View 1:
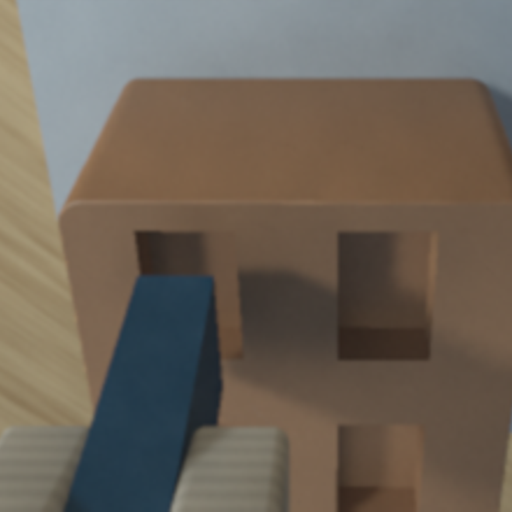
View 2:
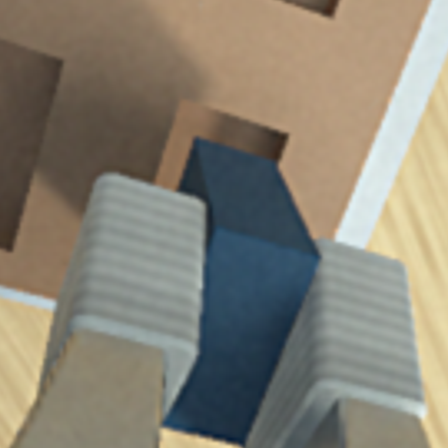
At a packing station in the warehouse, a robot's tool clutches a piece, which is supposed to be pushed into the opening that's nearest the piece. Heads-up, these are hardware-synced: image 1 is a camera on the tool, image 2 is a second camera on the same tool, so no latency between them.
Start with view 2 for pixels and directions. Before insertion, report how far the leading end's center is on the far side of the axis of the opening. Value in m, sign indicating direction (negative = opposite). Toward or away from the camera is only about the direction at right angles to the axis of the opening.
+0.0004
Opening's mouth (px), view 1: (190, 298)
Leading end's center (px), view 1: (182, 332)
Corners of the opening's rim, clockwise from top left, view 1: (133, 230), (234, 231), (243, 359), (151, 359)
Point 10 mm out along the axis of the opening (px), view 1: (176, 359)
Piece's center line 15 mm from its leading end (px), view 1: (158, 441)
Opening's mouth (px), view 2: (204, 210)
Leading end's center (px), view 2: (207, 229)
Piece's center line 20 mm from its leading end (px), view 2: (220, 294)
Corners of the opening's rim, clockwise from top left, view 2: (181, 98), (290, 133), (224, 311), (122, 283)
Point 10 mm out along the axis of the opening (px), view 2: (210, 237)
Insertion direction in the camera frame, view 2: [-0.12, -0.45, 0.89]
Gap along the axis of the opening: 0.0061 m
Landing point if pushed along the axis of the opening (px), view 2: (203, 213)
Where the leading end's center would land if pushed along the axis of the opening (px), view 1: (190, 296)
